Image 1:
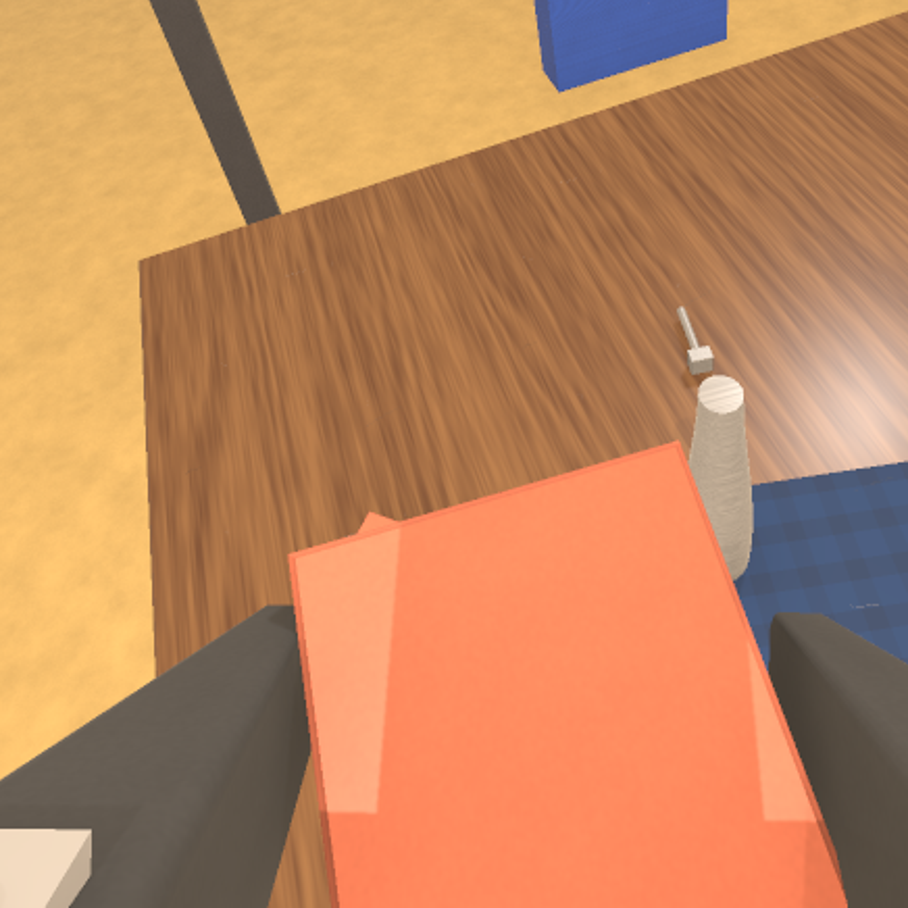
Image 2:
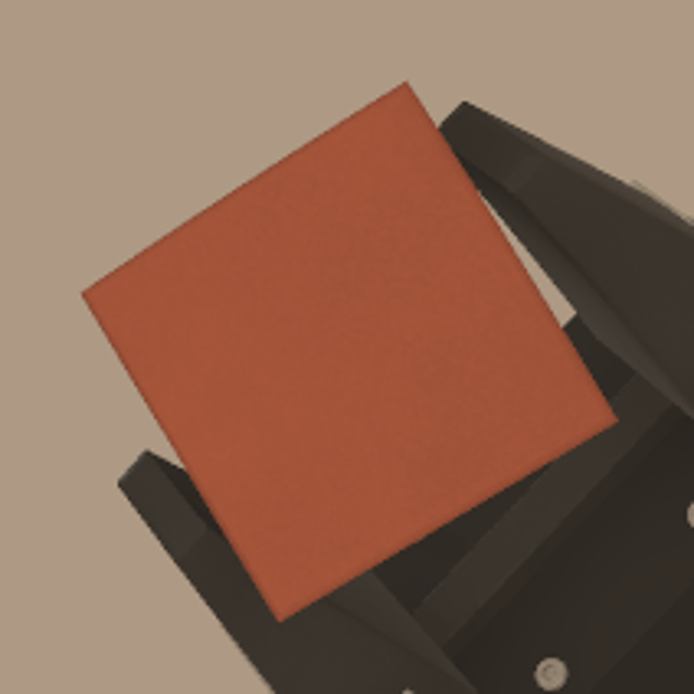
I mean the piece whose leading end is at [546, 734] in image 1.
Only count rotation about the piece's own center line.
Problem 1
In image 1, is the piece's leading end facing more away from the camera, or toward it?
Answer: Away
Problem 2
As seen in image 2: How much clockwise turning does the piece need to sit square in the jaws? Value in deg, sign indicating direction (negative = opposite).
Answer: -16
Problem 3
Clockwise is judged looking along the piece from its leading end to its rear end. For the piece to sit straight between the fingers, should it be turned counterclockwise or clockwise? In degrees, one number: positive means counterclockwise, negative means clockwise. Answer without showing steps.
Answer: 16
